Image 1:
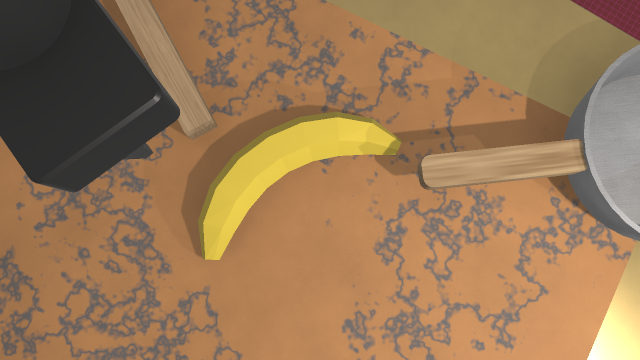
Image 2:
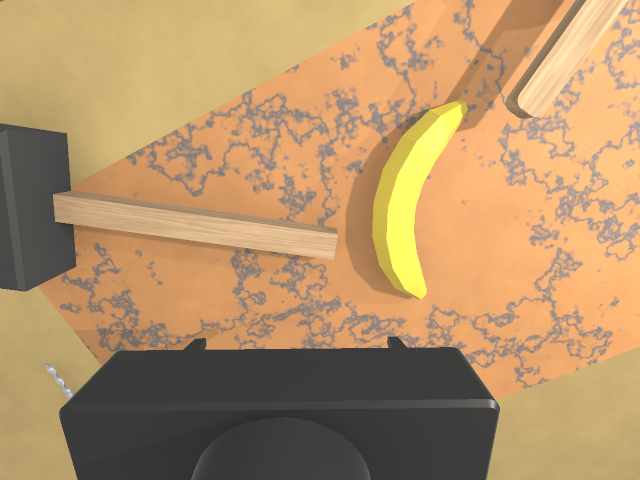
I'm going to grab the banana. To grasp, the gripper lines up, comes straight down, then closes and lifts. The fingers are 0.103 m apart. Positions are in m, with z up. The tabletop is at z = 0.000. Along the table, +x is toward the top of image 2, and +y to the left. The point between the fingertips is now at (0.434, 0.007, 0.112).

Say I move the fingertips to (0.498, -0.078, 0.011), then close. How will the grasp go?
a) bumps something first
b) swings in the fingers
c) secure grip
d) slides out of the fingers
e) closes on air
c
